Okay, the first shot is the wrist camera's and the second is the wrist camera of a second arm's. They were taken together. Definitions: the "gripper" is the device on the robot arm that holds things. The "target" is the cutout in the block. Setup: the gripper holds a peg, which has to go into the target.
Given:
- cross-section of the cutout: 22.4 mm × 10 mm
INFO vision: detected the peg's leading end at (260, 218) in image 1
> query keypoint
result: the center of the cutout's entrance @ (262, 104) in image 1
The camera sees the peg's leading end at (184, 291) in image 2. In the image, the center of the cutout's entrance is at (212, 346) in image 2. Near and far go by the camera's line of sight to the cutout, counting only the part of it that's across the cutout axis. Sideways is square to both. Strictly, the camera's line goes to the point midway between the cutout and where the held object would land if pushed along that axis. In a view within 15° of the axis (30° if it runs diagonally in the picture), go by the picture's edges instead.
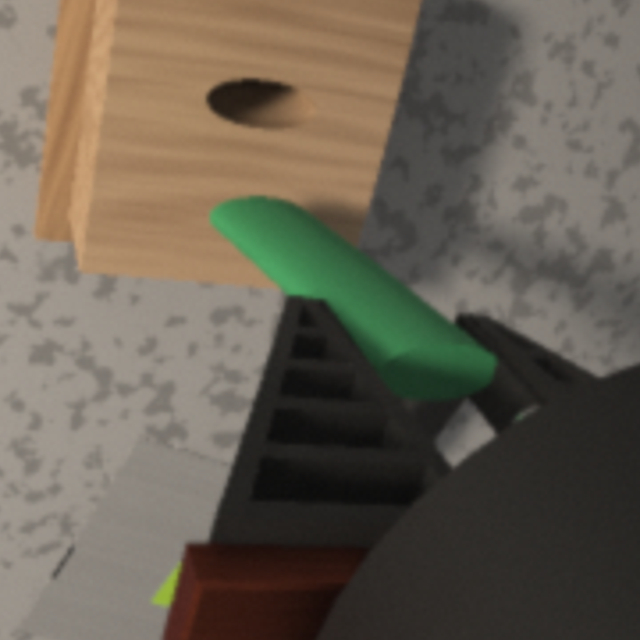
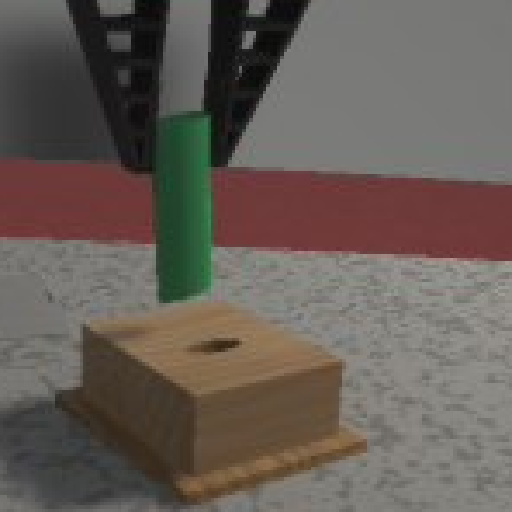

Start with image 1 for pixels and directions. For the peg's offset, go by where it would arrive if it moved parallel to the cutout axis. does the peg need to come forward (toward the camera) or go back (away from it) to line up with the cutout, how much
forward, 13.2 mm
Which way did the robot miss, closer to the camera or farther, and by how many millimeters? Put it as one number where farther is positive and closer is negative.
+13.2 mm
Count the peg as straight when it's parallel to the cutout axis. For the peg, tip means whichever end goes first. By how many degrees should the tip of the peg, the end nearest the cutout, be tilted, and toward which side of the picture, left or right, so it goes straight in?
12° to the right
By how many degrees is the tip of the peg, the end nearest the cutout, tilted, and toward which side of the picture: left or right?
12° to the left
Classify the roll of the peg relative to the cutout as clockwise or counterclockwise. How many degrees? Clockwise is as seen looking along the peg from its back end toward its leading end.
0°
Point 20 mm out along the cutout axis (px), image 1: (291, 143)
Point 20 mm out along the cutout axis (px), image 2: (215, 288)
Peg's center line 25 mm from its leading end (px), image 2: (182, 224)
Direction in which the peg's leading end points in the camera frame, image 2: [0.01, 0.86, 0.50]
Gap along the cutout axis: 13.5 mm
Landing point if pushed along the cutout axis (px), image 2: (183, 329)
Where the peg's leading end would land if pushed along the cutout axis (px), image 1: (243, 187)
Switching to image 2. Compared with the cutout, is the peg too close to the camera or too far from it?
Too far
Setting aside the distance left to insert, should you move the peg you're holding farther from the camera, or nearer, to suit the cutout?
Nearer
